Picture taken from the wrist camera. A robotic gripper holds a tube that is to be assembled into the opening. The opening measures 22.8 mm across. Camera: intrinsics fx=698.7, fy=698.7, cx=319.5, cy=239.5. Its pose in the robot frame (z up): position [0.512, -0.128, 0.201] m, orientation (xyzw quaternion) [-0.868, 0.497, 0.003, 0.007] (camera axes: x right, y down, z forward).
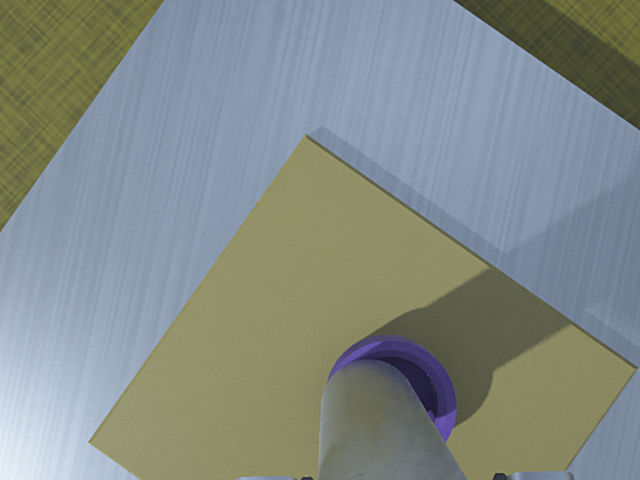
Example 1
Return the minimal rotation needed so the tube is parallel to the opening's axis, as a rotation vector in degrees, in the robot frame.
[0, 0, 0]
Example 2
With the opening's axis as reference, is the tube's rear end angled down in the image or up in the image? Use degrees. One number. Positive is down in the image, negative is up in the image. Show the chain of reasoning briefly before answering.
Tip at (368,406)
30 mm back along its center line: (377,442)
If it were straight, that would be at (377,442)
The difference has a component of 0.0 px up in the image
At about 5.23 px/mm, that's 0.0 / 5.23 = 0.0 mm
Its rear end leans asin(0.0 / 30) = 0° that way
Answer: 0
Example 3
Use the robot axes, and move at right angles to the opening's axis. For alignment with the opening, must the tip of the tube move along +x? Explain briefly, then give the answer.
Move right ≈ 5.2 mm, along [0.51, -0.86, 0.00]
Move down in the image ≈ -0.1 mm, along [-0.86, -0.51, 0.00]
x: 5.2 × 0.51 + -0.1 × -0.86 = 2.7 mm
Answer: Yes
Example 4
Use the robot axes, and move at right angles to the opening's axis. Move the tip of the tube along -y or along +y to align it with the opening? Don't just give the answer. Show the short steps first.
Move right ≈ 5.2 mm, along [0.51, -0.86, 0.00]
Move down in the image ≈ -0.1 mm, along [-0.86, -0.51, 0.00]
y: 5.2 × -0.86 + -0.1 × -0.51 = -4.4 mm
Answer: -y
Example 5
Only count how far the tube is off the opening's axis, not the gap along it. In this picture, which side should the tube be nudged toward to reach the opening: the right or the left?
It should be nudged toward the right.
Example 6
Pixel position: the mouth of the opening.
(390,406)
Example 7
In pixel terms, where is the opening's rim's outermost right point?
(439,406)
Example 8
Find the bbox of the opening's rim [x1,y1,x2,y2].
[342, 357, 439, 454]
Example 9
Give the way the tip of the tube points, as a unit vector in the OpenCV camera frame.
[0.01, 0.01, 1.00]
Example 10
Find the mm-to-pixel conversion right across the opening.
4.3
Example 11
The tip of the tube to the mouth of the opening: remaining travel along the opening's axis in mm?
Can't tell exactly from nearly end-on: about 0 to 2 mm. A side view would settle it.
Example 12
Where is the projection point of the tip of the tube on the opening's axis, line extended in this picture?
(390,406)
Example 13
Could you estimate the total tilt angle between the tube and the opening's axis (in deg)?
0 deg
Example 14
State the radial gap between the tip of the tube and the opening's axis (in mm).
5.2 mm
